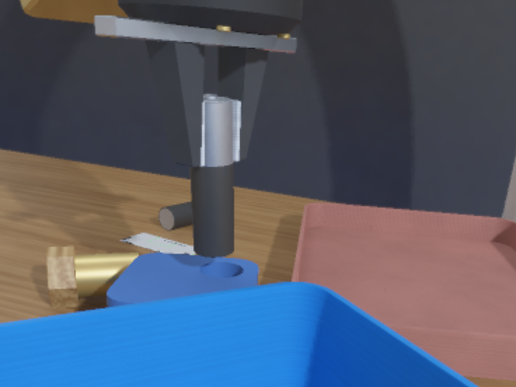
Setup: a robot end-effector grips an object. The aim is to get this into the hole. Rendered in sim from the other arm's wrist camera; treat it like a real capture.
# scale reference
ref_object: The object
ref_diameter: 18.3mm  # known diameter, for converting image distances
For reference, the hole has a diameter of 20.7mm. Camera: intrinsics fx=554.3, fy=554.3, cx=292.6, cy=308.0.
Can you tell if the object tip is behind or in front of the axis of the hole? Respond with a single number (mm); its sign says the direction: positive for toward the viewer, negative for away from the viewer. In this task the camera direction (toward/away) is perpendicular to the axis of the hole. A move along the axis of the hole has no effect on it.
5
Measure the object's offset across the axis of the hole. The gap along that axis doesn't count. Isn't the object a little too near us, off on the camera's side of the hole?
Yes
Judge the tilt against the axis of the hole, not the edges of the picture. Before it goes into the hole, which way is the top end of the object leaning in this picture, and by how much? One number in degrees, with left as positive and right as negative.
2°
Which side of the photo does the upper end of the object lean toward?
The left.
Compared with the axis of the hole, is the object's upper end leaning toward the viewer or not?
Yes
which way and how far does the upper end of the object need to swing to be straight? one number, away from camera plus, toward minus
+3°
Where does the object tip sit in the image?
(214, 250)
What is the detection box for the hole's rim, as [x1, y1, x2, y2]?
[199, 262, 243, 277]
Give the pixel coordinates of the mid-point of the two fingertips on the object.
(210, 161)
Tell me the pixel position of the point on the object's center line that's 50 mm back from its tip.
(210, 137)
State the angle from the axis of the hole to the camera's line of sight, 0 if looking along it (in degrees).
69°
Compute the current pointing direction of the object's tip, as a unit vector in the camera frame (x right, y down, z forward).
[-0.04, 0.88, 0.47]
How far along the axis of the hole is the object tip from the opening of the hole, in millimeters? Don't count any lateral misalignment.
11 mm
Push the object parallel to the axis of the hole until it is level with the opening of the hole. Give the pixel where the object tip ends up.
(213, 273)
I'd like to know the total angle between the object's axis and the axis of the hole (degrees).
4°
